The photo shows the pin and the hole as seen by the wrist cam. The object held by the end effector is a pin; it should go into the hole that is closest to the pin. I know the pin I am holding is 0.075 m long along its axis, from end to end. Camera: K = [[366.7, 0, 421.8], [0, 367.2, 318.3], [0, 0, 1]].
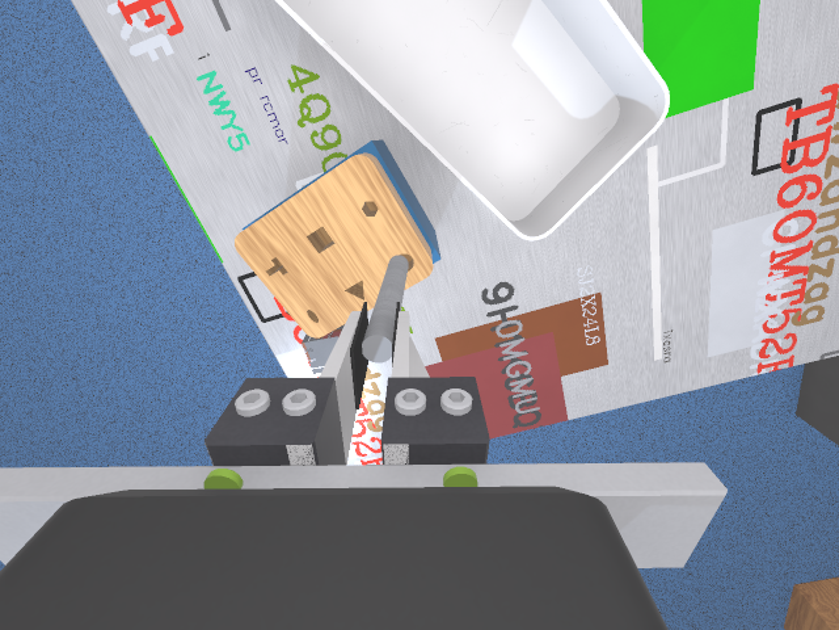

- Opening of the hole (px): [404, 262]
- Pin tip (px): [398, 264]
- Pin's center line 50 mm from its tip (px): [387, 311]
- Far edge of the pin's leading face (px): [397, 274]
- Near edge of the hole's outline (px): [405, 253]
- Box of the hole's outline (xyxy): [395, 253, 413, 271]
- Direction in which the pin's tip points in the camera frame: [0.02, -0.45, 0.89]
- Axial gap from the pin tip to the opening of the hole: 21 mm
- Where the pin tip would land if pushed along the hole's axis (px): [400, 252]
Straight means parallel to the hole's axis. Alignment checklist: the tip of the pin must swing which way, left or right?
left
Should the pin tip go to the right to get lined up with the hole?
Yes
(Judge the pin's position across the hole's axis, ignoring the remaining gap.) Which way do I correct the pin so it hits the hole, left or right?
right
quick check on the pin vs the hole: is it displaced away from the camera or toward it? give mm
toward the camera, 5 mm
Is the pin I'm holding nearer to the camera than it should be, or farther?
It's nearer than it should be.
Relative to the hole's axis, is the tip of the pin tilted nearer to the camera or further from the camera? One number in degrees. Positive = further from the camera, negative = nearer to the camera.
-1
